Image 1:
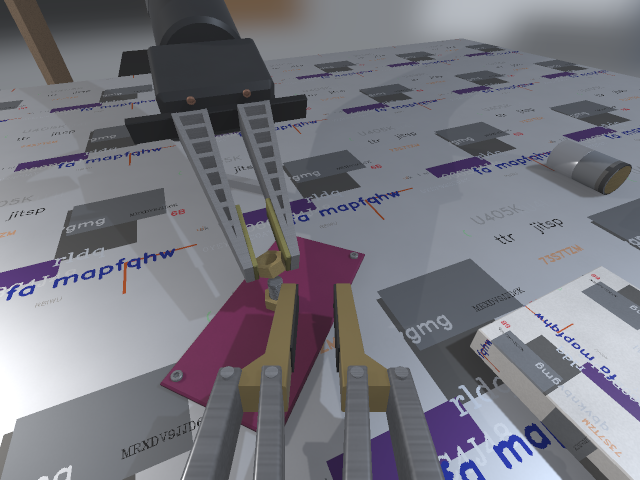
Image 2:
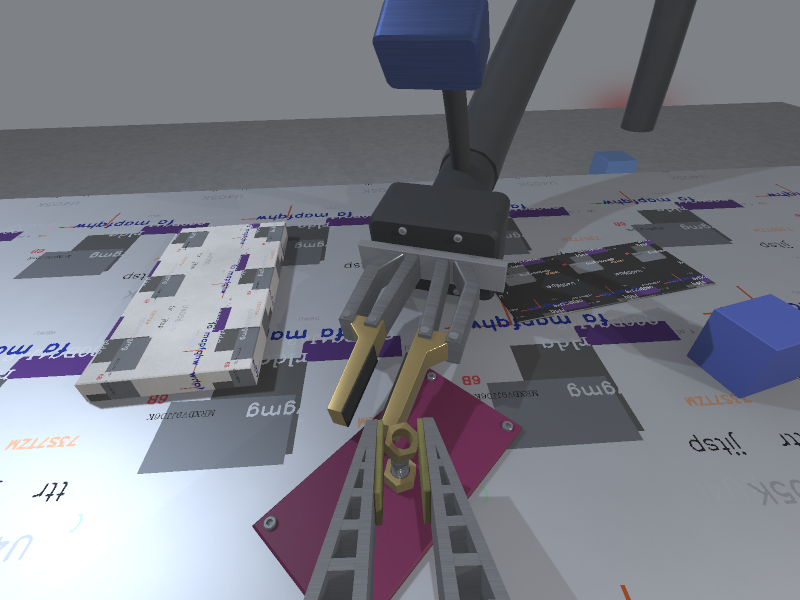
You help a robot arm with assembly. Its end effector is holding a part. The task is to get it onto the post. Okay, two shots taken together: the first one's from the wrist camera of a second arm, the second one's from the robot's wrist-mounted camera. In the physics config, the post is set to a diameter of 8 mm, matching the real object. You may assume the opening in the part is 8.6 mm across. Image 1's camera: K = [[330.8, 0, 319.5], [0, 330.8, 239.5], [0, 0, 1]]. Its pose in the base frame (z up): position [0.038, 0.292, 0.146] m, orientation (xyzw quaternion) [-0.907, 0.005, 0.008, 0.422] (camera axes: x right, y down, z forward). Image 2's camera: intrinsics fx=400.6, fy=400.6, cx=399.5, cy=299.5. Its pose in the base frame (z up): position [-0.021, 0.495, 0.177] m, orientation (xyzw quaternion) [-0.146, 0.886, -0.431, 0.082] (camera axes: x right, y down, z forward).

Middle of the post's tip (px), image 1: (274, 280)
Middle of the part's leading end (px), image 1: (273, 269)
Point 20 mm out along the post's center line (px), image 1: (270, 251)
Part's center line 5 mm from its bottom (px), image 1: (269, 261)
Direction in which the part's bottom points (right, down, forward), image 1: [0.25, 0.78, 0.57]
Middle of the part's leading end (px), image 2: (399, 446)
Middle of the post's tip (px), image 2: (399, 456)
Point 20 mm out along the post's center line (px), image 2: (398, 428)
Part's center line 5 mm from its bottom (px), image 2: (401, 440)
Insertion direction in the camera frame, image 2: [0.02, 0.79, 0.61]
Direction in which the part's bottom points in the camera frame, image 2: [-0.18, 0.68, 0.71]
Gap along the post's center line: 8.0 mm
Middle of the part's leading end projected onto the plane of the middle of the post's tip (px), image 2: (399, 456)
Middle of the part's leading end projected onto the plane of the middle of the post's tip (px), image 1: (274, 280)
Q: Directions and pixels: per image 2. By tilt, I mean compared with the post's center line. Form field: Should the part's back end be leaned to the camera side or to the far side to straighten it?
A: The back end should be leaned 9° to the far side.
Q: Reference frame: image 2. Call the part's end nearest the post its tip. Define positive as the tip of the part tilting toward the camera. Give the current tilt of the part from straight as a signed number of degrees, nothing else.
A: -9
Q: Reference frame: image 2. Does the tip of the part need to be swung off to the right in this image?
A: Yes.
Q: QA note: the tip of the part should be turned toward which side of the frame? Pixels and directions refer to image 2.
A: Right
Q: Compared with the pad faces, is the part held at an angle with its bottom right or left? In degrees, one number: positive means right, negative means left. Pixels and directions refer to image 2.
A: -11
